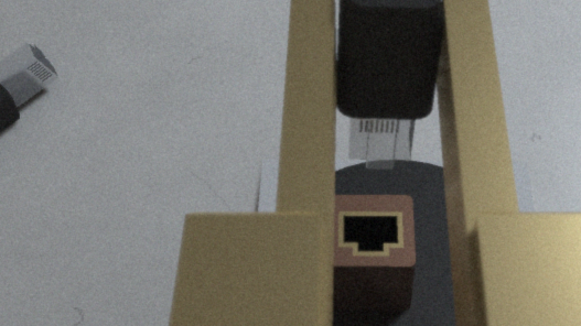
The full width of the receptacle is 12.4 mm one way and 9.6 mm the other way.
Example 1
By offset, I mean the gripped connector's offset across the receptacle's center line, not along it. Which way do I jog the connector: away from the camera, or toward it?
away

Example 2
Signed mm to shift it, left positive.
1.0 mm

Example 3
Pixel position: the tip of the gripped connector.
(379, 147)

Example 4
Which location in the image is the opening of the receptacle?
(370, 229)

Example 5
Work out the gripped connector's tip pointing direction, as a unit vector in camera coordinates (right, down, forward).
[-0.04, 0.71, 0.70]

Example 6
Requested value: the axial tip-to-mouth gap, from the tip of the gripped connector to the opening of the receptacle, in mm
39.8 mm

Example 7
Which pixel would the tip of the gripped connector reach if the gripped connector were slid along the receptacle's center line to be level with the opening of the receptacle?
(373, 260)
